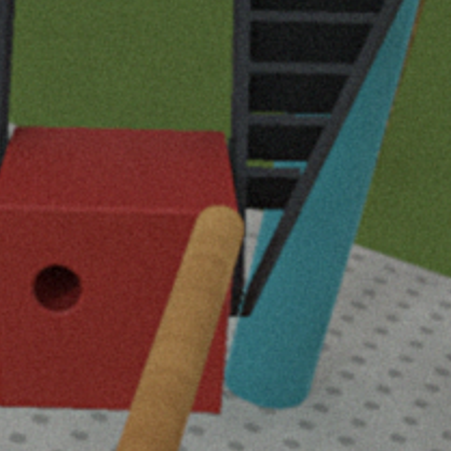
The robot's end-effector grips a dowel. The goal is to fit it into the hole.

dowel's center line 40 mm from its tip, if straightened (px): (239, 367)

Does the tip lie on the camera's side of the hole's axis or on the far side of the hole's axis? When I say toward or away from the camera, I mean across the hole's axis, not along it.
camera's side
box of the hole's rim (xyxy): [33, 266, 81, 313]
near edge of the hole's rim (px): (57, 266)

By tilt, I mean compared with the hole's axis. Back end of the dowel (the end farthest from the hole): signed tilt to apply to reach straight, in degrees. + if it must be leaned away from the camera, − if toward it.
-11°

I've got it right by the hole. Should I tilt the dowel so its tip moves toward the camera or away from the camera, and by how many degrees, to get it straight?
Tip away from the camera, 11°
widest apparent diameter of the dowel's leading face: 42 px
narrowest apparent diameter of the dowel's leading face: 38 px

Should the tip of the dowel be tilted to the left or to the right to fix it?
The tip should be tilted to the left.
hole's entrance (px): (57, 290)
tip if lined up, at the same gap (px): (52, 317)
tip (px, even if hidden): (220, 226)
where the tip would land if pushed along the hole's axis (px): (217, 202)

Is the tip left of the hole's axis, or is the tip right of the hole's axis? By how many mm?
right, 20.0 mm
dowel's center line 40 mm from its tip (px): (153, 432)
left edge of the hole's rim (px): (32, 289)
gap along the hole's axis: 9.1 mm
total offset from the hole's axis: 23.2 mm
